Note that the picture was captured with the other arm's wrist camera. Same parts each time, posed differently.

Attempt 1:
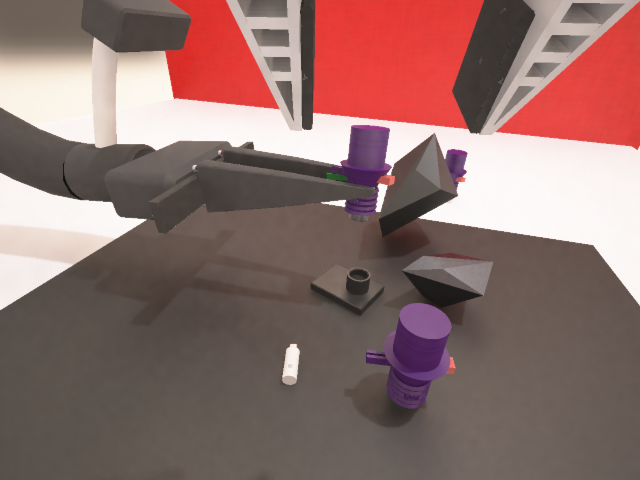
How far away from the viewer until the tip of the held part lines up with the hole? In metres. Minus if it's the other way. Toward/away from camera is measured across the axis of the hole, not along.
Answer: +0.001

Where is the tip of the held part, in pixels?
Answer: [358, 218]

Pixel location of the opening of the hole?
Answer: [358, 274]

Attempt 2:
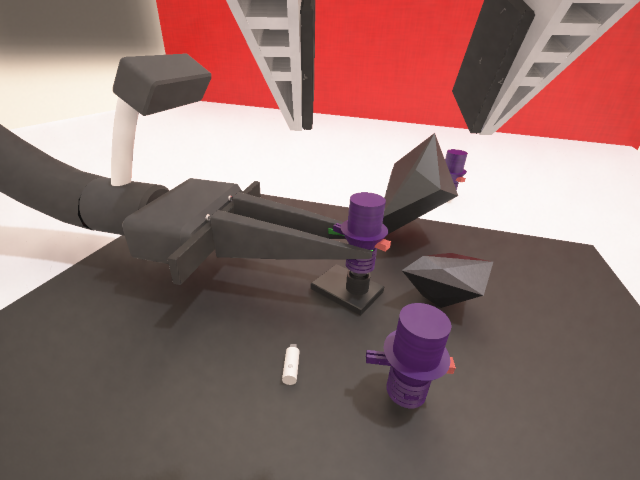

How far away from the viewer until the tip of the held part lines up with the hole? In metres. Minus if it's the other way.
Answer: 0.000

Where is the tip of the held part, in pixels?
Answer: [359, 271]

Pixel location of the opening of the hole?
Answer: [358, 274]

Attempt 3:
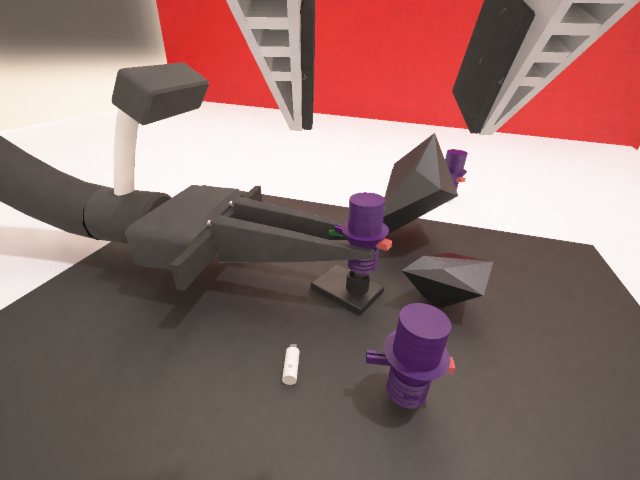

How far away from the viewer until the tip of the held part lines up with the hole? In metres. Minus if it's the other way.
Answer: 0.000

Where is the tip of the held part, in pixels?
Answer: [361, 271]

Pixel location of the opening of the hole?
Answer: [358, 274]

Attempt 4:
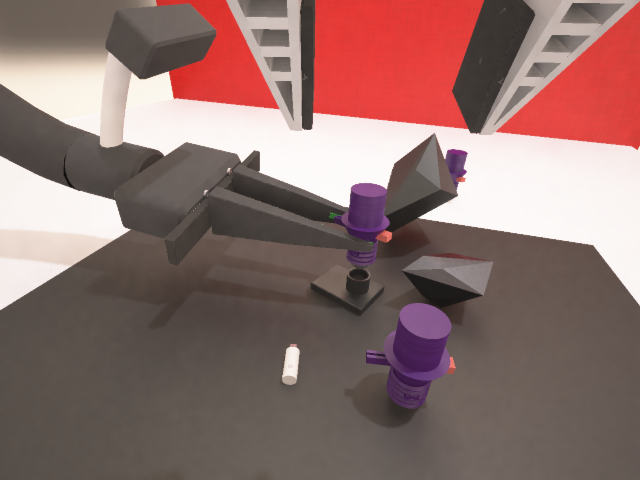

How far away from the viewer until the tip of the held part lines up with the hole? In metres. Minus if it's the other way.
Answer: 0.000

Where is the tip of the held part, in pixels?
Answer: [359, 264]

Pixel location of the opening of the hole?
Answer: [358, 274]

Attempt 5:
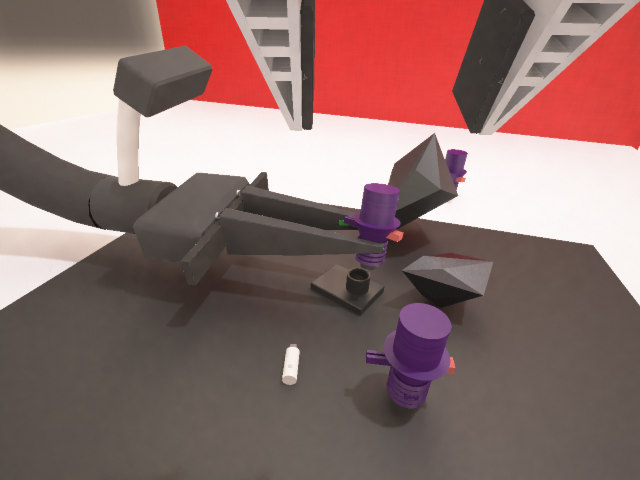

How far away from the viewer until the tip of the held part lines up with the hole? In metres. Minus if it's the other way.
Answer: 0.000

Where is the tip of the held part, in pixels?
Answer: [368, 265]

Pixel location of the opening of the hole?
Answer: [358, 274]

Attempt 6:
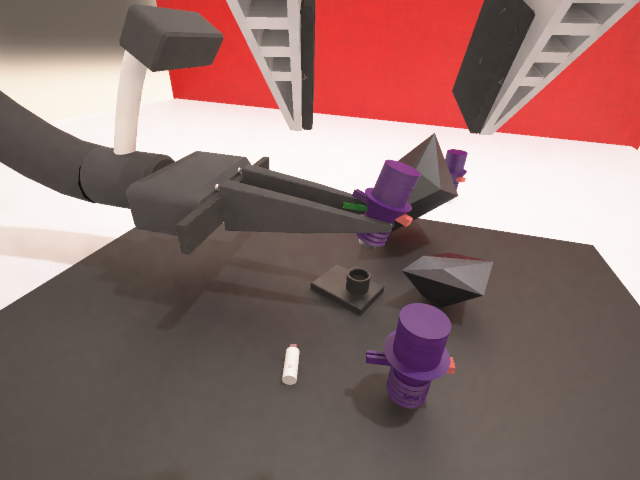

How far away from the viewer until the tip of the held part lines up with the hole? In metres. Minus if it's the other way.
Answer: 0.000

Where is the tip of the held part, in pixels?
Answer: [367, 244]

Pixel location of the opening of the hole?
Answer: [358, 274]
